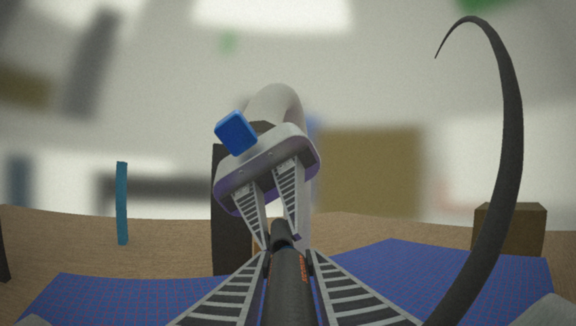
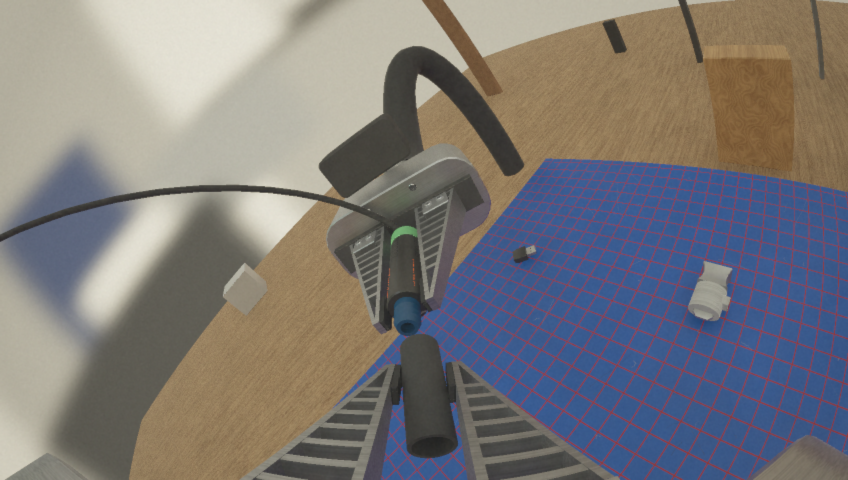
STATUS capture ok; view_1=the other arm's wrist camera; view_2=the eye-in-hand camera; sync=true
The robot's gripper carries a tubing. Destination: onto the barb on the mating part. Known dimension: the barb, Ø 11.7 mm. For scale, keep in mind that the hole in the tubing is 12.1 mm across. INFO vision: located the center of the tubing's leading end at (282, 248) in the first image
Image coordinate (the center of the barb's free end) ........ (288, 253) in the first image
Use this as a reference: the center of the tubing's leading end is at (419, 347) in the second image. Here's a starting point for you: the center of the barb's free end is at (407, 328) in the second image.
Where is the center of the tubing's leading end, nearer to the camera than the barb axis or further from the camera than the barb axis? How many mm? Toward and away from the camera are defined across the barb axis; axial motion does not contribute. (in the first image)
further, 2.4 mm
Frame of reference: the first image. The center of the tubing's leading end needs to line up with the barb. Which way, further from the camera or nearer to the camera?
nearer
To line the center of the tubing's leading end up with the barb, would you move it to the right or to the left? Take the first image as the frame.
right
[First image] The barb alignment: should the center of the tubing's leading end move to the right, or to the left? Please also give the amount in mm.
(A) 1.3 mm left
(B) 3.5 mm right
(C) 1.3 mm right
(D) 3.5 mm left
B
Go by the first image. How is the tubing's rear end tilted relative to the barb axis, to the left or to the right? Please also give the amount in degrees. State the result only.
left, 3.5 degrees
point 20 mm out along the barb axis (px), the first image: (287, 240)
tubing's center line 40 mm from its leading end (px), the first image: (279, 227)
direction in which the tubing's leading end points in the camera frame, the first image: [0.07, 0.04, -1.00]
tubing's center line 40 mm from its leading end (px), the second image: (431, 437)
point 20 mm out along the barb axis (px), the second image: (408, 364)
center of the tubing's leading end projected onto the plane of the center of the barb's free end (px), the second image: (418, 327)
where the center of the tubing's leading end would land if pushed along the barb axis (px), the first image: (281, 256)
